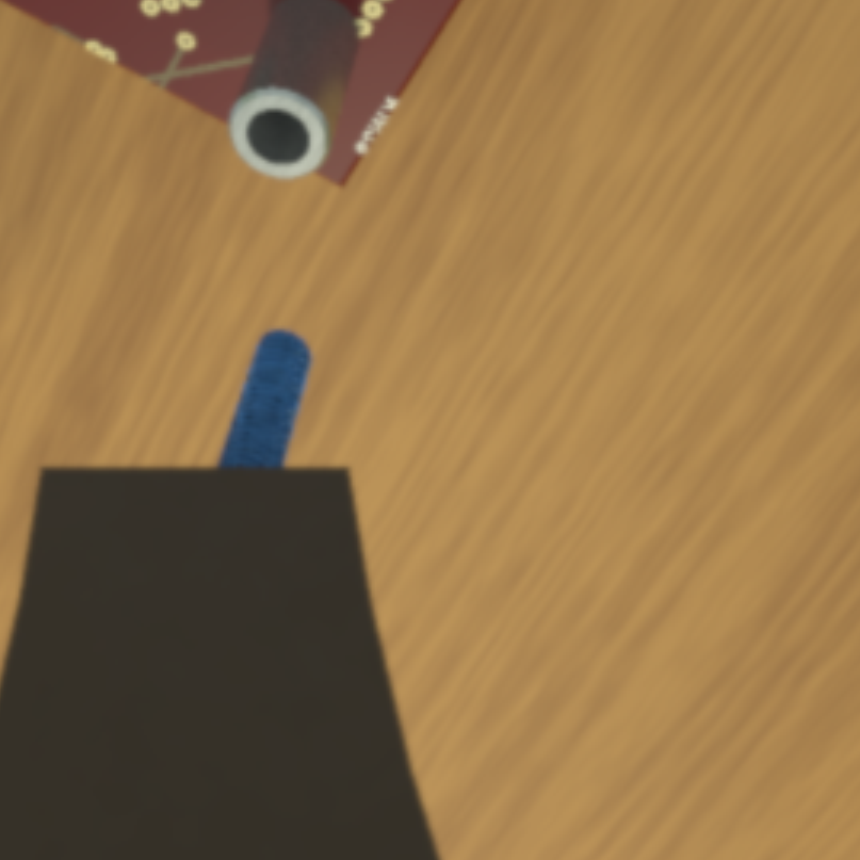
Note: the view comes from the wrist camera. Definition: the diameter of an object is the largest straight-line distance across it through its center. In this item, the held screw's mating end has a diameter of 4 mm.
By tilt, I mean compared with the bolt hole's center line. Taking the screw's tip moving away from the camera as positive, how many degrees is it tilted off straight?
5°

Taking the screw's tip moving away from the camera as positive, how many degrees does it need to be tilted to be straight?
-5°

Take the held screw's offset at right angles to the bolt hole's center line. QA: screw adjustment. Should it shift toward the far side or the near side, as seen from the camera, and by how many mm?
Near side, 3.7 mm

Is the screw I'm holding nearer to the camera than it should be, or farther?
It's farther than it should be.

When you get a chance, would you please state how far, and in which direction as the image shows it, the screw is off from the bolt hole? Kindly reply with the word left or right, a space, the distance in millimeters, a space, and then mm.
right 5.1 mm

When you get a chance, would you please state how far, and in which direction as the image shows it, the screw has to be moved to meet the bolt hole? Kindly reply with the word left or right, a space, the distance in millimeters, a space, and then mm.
left 5.1 mm

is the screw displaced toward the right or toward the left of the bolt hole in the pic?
toward the right
